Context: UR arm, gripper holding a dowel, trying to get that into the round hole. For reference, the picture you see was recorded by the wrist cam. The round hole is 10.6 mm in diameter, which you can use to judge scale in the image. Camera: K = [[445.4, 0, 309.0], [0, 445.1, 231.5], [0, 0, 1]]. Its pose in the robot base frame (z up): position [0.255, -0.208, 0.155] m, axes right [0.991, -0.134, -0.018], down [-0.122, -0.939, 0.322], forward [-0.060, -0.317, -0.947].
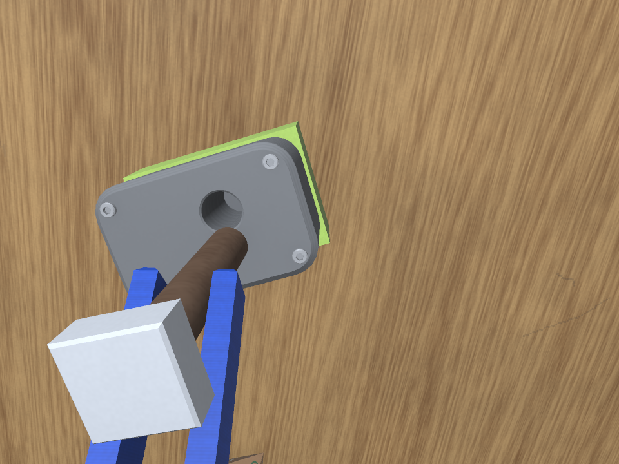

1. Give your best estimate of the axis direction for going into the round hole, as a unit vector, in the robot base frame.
[0.01, -0.07, -1.00]
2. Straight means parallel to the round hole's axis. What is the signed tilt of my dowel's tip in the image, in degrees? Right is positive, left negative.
2°
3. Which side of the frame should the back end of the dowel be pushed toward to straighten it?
Right
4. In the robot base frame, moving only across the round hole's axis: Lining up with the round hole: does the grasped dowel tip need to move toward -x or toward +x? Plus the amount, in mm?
1.5 mm -x
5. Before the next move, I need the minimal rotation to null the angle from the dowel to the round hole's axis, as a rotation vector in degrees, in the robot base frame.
[-2, 2, 0]
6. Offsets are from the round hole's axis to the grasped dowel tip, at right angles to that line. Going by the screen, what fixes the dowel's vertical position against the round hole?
Bring it higher
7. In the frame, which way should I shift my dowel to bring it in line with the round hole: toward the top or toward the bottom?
top
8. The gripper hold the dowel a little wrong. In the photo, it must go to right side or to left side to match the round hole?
Left side
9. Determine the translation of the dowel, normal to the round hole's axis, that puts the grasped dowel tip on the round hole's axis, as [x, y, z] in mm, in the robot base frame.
[-1.5, 8.0, -0.6]
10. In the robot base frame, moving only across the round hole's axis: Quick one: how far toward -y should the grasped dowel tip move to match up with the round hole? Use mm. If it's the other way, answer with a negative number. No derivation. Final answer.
-8.0
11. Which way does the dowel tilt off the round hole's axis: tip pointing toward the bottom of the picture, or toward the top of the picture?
up
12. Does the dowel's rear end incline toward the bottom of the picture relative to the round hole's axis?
yes
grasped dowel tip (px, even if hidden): x=229, y=244
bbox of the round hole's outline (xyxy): [200, 191, 241, 231]
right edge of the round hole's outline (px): x=241, y=212
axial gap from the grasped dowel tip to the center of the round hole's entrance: 3.3 mm
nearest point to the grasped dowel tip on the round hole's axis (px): x=218, y=214
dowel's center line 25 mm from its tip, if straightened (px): x=203, y=279
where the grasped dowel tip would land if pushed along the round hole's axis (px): x=232, y=241
